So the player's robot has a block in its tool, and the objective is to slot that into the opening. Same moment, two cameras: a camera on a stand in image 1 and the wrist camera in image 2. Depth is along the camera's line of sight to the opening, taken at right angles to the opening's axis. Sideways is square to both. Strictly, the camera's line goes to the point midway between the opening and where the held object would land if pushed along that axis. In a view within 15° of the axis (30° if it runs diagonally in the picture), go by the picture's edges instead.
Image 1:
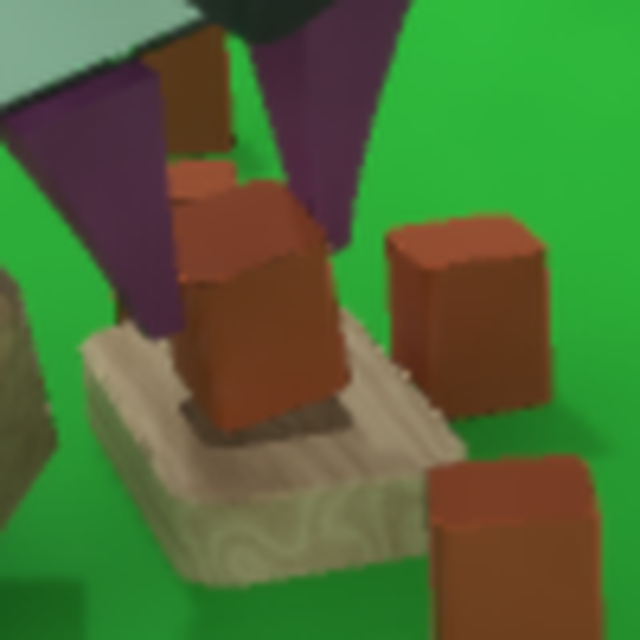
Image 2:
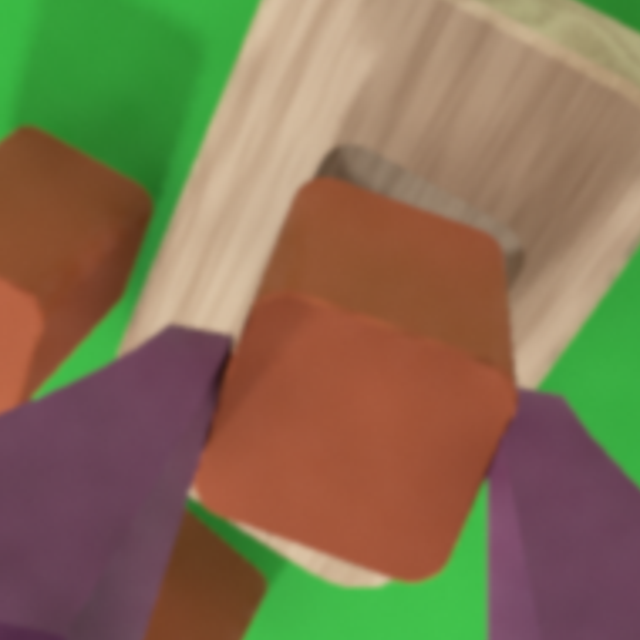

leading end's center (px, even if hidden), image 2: [372, 297]
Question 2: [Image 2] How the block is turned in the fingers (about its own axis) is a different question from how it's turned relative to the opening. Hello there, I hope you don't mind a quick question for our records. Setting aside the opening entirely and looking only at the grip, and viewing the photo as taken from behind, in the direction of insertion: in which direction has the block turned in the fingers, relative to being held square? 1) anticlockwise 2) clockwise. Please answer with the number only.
2
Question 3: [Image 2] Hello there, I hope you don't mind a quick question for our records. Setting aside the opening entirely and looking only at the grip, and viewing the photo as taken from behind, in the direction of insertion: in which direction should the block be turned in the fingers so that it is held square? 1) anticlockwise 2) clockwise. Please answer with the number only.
1
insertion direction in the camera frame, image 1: [0.01, 0.92, 0.38]
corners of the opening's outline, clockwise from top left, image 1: [171, 399], [321, 377], [362, 428], [207, 452]
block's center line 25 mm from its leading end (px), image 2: [351, 425]
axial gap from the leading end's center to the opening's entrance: 0.0064 m
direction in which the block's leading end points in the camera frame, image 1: [0.07, 0.79, 0.61]
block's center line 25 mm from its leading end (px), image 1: [236, 244]
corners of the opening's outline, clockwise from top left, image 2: [335, 130], [539, 243], [440, 393], [259, 286]
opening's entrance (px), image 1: [265, 413]
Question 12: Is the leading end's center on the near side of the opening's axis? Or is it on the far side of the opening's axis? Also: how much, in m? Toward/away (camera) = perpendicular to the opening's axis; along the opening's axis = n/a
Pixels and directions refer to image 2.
near side, 0.0001 m
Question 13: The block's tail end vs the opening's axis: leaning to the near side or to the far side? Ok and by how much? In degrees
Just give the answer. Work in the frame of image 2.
near side, 13°
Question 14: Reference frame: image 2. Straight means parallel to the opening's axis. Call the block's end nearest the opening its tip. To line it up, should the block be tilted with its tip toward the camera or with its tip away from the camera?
Tilt it 13° with its tip toward the camera.
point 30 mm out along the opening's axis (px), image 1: [252, 233]
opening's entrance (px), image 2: [390, 266]
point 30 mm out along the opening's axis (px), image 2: [292, 439]
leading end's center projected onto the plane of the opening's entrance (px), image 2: [390, 266]
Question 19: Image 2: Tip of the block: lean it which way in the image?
Right
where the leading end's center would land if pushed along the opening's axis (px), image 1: [266, 414]
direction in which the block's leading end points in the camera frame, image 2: [0.14, -0.28, 0.95]
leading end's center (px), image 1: [263, 376]
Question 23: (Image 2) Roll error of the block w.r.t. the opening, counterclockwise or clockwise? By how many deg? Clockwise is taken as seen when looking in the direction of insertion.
counterclockwise, 7°
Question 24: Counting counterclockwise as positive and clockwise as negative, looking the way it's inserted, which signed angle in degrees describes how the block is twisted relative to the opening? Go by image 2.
7°
